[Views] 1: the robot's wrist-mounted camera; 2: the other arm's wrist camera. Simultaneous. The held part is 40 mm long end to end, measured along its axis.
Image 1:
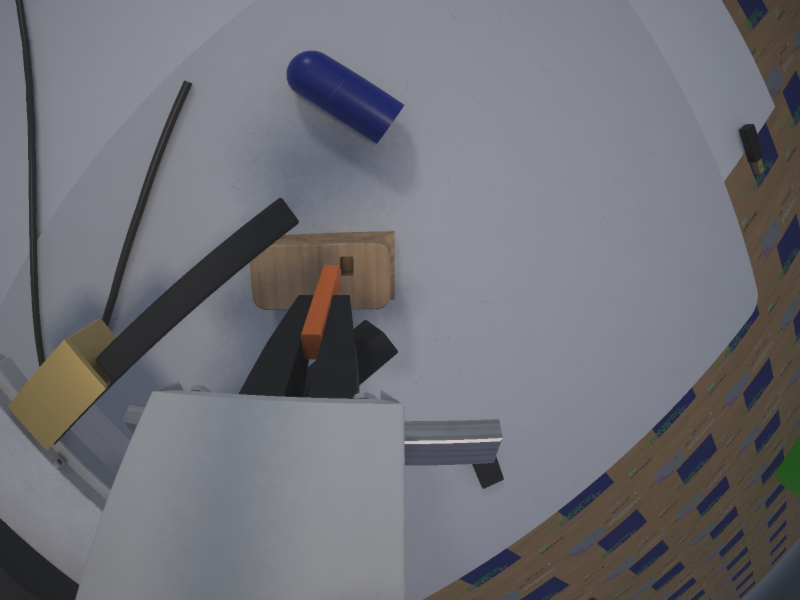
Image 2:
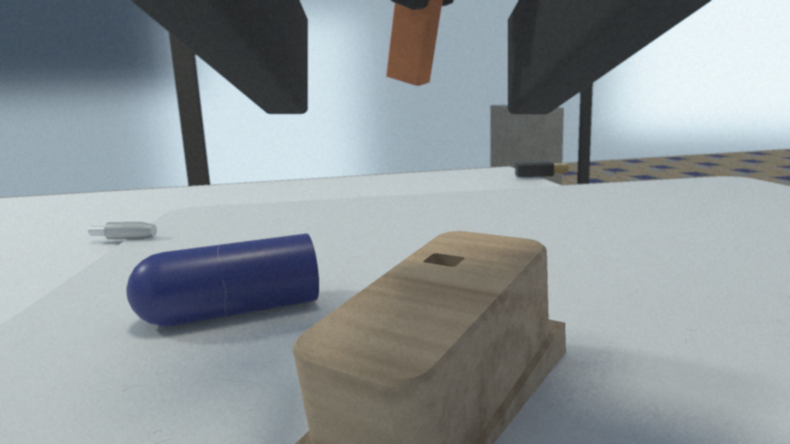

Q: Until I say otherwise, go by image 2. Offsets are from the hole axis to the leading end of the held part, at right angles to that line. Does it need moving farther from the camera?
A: No.

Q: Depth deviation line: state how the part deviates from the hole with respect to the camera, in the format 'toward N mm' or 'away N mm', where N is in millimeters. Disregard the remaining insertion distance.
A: away 2.4 mm

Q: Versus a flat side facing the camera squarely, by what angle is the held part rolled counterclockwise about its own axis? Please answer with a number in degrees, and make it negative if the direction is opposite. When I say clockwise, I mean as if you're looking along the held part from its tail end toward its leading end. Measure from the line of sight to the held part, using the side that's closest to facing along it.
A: -31

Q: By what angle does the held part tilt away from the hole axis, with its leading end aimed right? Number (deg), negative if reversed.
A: -14

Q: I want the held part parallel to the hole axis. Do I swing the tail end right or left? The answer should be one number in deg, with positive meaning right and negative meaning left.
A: -14

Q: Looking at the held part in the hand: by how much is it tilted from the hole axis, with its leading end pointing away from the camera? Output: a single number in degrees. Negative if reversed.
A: 10

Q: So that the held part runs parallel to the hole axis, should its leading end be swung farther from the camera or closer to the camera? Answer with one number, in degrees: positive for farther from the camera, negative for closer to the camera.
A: -10

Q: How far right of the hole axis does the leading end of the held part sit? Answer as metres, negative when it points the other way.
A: -0.0042

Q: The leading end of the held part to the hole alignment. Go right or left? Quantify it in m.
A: right, 0.0042 m
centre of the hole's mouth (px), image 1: [346, 266]
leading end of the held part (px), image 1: [332, 276]
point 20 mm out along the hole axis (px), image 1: [341, 275]
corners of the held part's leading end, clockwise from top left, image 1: [323, 265], [339, 264], [341, 286], [325, 286]
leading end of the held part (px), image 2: [407, 79]
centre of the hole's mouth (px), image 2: [443, 259]
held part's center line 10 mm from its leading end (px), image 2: [414, 33]
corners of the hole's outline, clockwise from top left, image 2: [421, 262], [434, 252], [466, 257], [454, 267]
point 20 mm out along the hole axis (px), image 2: [436, 182]
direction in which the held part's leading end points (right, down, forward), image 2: [-0.12, 0.86, 0.49]
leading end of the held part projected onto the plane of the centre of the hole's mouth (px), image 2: [426, 257]
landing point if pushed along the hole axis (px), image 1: [346, 255]
